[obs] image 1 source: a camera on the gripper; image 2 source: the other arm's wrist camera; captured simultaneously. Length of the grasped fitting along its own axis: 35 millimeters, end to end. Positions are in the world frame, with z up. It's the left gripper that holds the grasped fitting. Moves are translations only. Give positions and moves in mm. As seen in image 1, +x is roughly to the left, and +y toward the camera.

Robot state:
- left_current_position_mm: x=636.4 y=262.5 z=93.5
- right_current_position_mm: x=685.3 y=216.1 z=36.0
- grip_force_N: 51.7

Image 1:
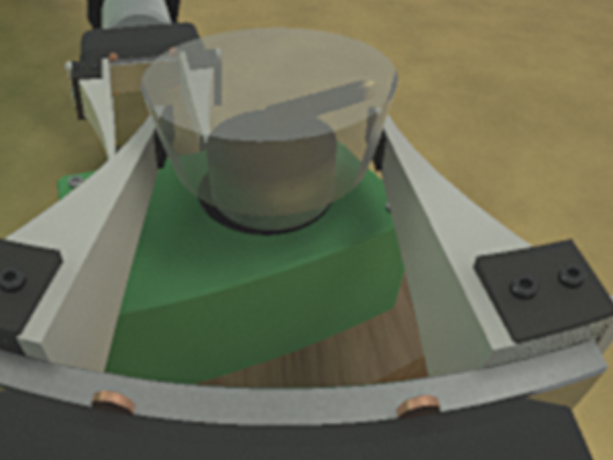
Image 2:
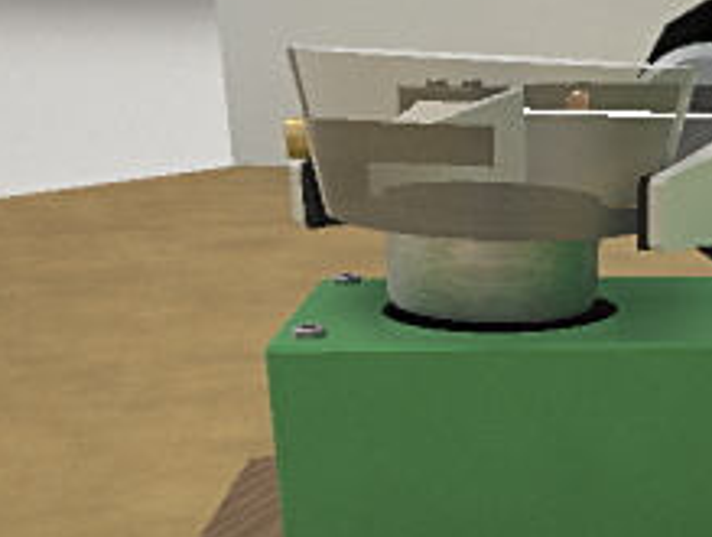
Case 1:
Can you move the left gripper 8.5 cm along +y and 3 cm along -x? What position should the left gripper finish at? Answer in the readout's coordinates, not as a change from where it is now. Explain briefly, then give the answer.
Now at x=636.4 y=262.5 z=93.5
Move by x=-30.0 y=85.0 z=0.0
x: 636.4 - 30.0 = 606.4
y: 262.5 + 85.0 = 347.5
z: 93.5 + 0.0 = 93.5
Answer: x=606.4 y=347.5 z=93.5
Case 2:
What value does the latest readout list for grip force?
51.7 N
